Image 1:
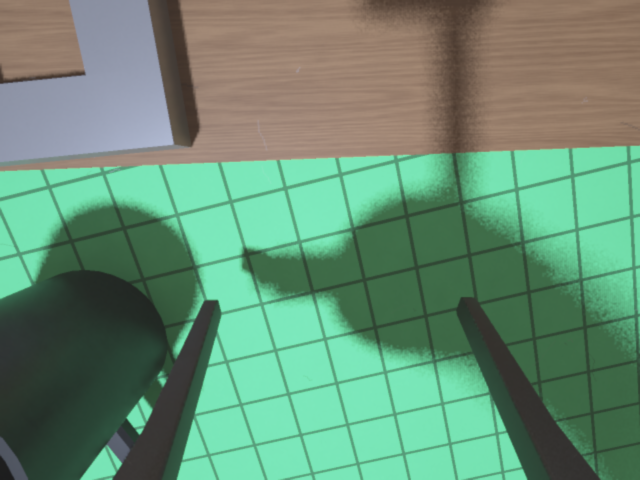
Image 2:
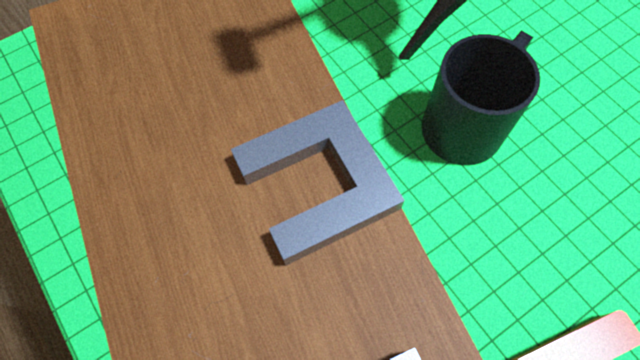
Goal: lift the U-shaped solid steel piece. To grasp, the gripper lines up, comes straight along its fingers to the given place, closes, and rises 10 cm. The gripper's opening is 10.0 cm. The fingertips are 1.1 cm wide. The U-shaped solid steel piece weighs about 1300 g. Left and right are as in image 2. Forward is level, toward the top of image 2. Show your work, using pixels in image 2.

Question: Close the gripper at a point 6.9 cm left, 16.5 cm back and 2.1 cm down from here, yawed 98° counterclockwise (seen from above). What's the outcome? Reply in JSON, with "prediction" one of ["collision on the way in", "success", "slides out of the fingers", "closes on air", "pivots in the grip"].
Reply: Open fingertips: [256, 209] and [357, 157]
Their height above the table: 1.0 cm
Way in: a finger hits the U-shaped solid steel piece at [356, 143].
Answer: {"prediction": "collision on the way in"}
